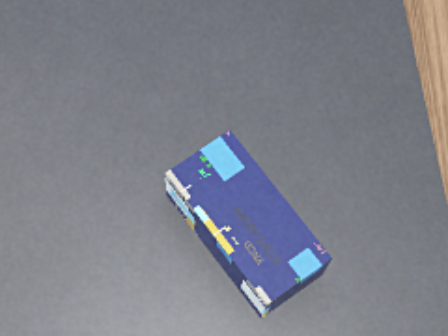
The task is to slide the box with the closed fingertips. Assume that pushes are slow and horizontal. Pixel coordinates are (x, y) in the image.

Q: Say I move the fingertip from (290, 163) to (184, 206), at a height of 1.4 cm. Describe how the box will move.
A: It slides, and turns counterclockwise by about 50° (seen from above).
